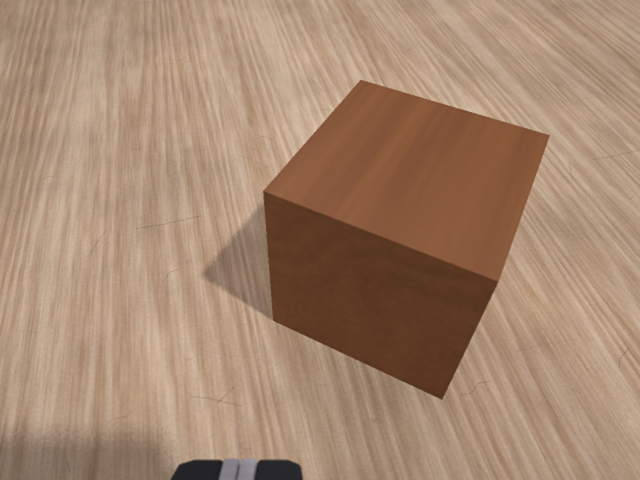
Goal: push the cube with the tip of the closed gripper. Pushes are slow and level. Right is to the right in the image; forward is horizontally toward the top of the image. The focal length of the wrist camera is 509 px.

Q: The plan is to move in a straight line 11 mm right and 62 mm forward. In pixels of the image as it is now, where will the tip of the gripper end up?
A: (312, 198)

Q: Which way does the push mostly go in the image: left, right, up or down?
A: up

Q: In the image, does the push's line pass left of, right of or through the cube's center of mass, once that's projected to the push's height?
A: Left of it

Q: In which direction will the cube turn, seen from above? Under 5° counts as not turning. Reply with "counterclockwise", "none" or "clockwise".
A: clockwise
